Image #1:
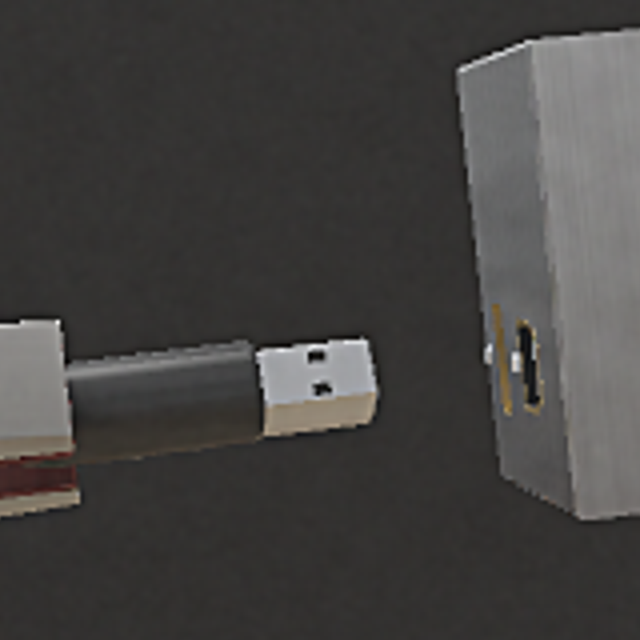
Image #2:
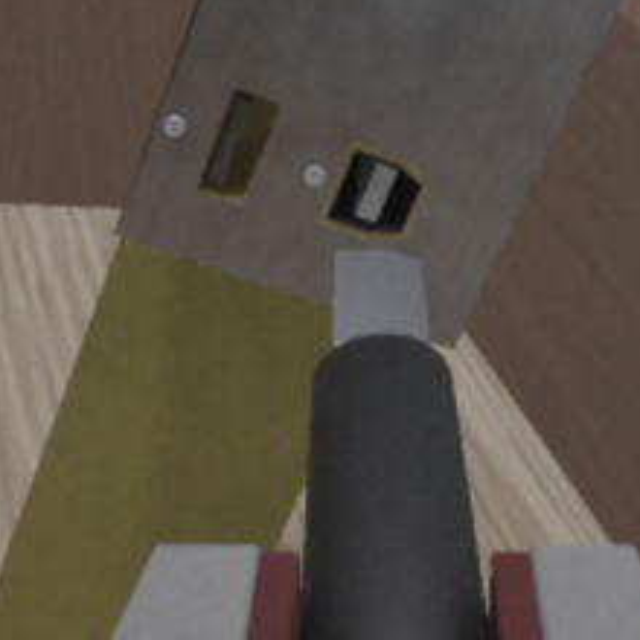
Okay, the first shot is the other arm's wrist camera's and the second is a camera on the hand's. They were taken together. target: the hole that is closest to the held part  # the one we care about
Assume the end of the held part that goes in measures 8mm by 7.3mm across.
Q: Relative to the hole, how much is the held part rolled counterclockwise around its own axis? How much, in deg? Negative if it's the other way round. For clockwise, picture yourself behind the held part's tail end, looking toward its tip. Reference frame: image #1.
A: 21

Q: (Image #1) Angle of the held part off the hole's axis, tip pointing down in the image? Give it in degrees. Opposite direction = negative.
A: 0

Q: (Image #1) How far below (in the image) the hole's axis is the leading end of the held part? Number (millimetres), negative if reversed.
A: -1.1

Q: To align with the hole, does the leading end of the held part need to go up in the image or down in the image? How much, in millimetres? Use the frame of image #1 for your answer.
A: Down, 1.1 mm

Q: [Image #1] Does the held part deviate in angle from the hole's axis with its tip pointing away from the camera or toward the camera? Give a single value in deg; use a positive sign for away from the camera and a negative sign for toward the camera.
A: 3

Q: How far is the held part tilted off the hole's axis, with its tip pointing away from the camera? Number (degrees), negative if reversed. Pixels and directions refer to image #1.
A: 3

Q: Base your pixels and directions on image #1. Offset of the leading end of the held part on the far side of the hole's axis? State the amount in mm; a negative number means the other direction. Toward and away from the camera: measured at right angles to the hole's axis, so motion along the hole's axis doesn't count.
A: -0.2
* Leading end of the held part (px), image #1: [368, 376]
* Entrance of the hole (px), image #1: [530, 367]
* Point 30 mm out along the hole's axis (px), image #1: [250, 401]
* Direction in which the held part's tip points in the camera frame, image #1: [0.97, -0.11, 0.21]
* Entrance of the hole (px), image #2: [376, 197]
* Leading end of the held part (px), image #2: [377, 288]
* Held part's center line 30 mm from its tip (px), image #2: [393, 606]
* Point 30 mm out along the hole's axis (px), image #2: [368, 401]
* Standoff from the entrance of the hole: 17.3 mm
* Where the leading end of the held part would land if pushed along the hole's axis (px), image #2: [380, 188]
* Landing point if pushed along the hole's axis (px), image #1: [529, 356]

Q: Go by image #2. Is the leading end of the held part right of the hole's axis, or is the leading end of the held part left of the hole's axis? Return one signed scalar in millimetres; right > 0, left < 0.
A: 0.4
